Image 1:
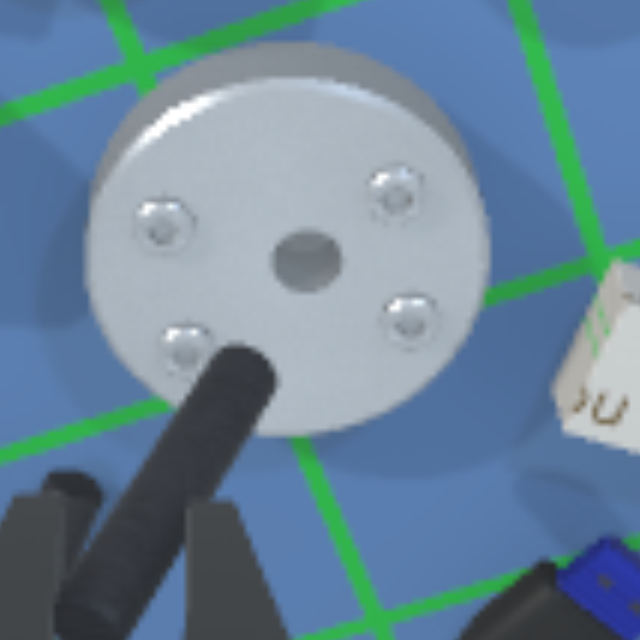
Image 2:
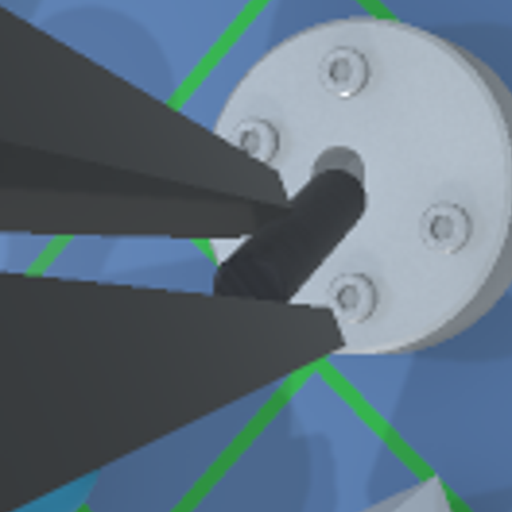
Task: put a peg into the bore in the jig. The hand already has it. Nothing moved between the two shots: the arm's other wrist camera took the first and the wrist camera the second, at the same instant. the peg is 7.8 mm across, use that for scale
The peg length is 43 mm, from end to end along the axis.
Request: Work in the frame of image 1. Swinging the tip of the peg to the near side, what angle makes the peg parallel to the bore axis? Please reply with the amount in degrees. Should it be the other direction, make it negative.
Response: -3
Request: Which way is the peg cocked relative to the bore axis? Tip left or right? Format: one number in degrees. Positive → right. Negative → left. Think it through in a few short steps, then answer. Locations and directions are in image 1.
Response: Tip at (245, 371)
30 mm back along its center line: (139, 542)
If it were straight, that would be at (251, 536)
The difference has a component of 113.3 px left
At about 10.53 px/mm, that's 113.3 / 10.53 = 10.8 mm
Its tail end leans asin(10.8 / 30) = 21° that way, so its tip points right
Answer: 21
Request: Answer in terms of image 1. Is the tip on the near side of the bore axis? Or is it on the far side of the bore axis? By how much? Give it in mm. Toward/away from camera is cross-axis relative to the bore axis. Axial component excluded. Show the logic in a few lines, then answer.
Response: Image 1: tip at (245, 371), bore at (307, 261)
Image 2: tip at (337, 198), bore at (338, 175)
Let g be the gap along the axis, d the offset away from image 1's camera, and s the offset to the right in image 1
s ≈ -7.4 mm
In image 1 it looks 11.0 mm out along the axis: 0.48 g + 0.88 d + 0.03 s = 11.0
In image 2 it looks -0.4 mm out along the axis: 0.44 g - 0.68 d + 0.59 s = -0.4
Solving: g = 15.6 mm, d = 4.3 mm
Answer: 4.3 mm to the far side
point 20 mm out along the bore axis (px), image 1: (315, 353)
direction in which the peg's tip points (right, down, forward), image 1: [0.31, -0.57, 0.76]
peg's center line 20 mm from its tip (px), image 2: (300, 236)
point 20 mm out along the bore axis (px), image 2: (268, 162)
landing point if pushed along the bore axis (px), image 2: (388, 206)
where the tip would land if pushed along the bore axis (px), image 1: (243, 298)
